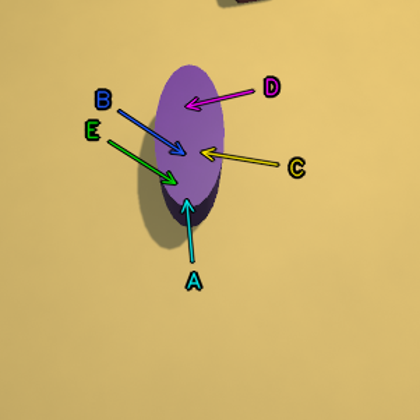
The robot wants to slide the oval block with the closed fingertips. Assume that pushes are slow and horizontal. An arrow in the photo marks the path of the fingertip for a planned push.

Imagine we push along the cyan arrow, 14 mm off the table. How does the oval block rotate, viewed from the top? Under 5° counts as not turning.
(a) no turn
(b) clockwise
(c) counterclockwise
a
